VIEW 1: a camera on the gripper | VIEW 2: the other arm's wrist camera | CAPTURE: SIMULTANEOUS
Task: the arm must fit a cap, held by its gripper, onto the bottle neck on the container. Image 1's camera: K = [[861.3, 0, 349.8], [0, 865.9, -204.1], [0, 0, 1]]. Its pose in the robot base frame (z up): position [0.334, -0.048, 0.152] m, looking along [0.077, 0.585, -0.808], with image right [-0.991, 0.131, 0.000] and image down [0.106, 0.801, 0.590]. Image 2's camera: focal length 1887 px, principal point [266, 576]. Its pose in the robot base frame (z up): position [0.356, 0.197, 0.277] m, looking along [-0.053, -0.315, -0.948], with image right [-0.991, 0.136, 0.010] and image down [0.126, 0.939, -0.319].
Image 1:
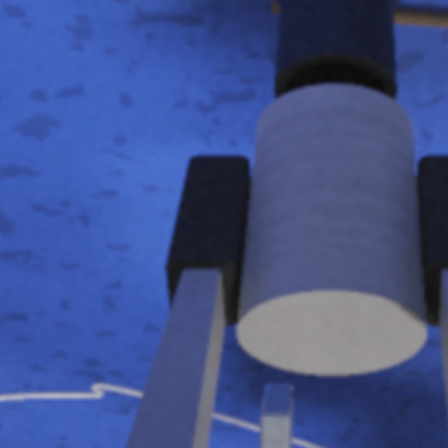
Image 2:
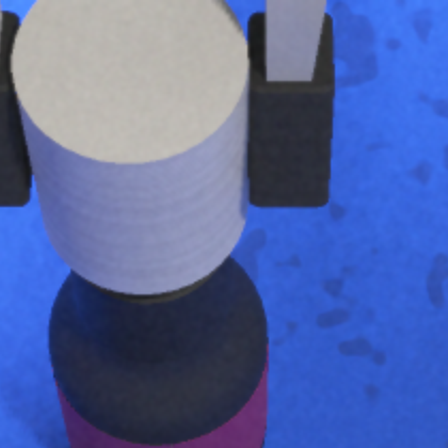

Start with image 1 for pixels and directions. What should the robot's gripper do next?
It's lined up and straight, so slide it straight on.

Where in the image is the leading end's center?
[335, 130]

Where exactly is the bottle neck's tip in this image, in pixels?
[335, 94]

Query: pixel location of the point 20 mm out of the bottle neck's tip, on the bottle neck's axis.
[333, 209]

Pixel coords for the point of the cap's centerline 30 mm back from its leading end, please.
[331, 331]

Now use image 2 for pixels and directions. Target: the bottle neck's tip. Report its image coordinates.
[147, 227]

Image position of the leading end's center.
[144, 202]

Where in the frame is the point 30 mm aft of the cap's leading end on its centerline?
[130, 62]

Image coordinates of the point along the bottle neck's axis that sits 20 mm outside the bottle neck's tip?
[138, 143]

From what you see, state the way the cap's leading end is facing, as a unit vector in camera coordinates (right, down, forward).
[-0.01, 0.32, 0.95]

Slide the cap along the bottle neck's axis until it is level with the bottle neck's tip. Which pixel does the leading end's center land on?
[147, 229]

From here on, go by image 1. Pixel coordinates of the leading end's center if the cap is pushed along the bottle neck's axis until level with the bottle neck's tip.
[335, 95]
